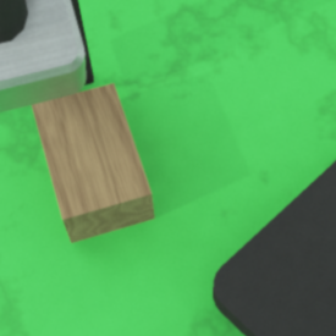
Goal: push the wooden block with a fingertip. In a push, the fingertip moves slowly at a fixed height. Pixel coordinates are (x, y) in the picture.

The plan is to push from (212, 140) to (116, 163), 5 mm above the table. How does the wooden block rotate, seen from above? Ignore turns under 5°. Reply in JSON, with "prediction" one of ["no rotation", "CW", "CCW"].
{"prediction": "no rotation"}
